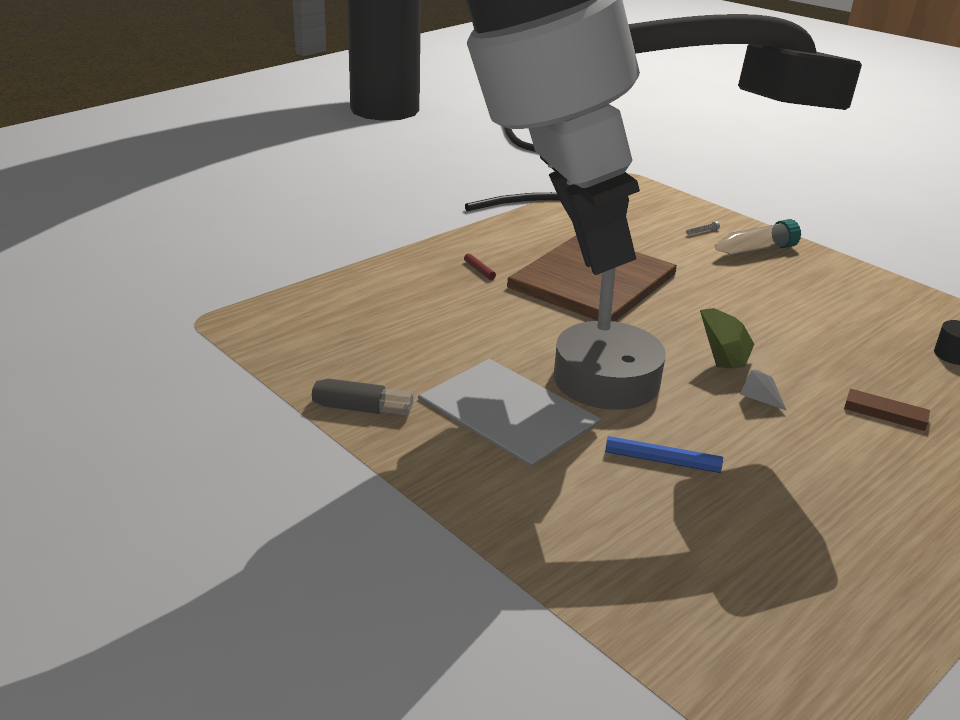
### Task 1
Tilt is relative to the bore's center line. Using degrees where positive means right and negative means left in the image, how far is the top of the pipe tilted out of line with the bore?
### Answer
-2°
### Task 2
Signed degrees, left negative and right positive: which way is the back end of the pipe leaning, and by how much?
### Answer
-2°
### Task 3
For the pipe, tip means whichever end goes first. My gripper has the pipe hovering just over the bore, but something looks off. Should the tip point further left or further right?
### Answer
Further left.
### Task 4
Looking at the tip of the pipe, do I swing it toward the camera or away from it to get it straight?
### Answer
Away
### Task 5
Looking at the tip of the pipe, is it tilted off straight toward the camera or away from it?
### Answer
Toward
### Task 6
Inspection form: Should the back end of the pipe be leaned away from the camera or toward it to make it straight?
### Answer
The back end should be leaned 7° toward the camera.
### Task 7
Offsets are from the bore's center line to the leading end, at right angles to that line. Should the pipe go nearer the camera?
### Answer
Yes
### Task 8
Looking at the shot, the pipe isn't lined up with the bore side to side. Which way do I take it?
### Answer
Right
